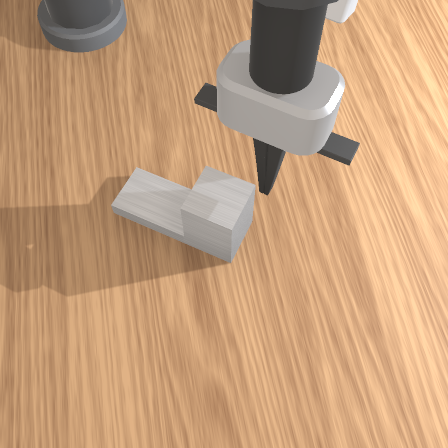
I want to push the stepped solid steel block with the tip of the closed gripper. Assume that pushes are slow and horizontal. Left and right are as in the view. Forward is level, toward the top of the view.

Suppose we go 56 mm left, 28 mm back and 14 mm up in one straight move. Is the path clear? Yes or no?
No
